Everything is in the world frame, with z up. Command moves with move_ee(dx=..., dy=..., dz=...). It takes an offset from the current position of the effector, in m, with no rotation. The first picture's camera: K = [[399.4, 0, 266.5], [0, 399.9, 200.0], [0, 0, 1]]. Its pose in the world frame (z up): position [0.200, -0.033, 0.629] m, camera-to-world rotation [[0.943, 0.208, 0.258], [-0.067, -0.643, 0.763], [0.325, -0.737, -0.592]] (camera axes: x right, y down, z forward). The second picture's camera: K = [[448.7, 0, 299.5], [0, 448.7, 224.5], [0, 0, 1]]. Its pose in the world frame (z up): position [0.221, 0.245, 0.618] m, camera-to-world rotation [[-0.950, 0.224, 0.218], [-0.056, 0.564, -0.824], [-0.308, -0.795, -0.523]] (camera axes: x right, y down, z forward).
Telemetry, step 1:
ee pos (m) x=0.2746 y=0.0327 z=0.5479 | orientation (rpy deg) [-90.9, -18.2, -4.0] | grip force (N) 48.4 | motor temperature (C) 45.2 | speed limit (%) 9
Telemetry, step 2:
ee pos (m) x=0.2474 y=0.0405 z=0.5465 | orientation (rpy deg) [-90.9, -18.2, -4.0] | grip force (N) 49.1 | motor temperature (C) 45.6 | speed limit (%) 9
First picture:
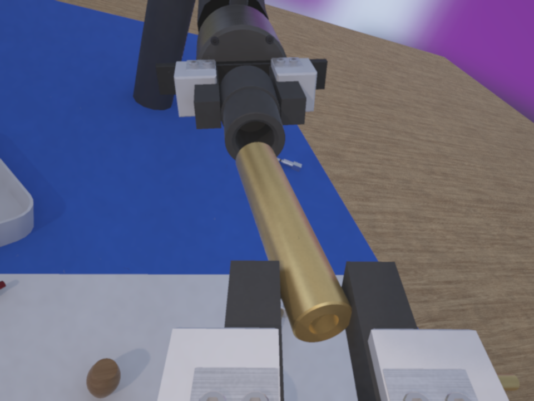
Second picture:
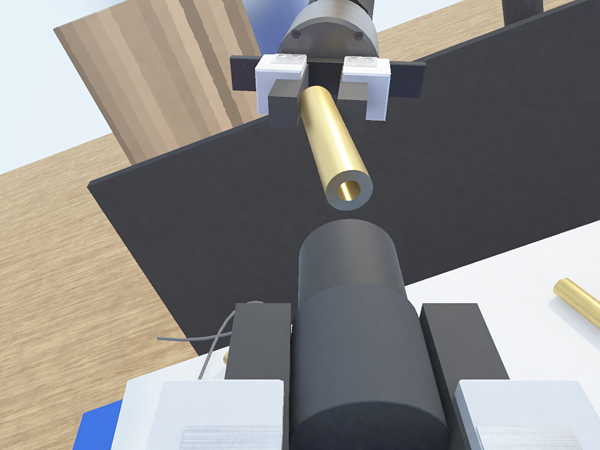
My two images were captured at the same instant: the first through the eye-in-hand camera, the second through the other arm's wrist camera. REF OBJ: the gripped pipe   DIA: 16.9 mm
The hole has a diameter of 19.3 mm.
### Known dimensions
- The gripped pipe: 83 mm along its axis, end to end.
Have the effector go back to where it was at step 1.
move_ee(dx=0.0272, dy=-0.0078, dz=0.0014)

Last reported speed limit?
9%

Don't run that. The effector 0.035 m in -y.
move_ee(dx=0.0000, dy=-0.0350, dz=0.0000)

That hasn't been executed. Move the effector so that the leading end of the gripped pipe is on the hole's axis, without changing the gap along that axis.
move_ee(dx=0.0044, dy=-0.0001, dz=-0.0056)
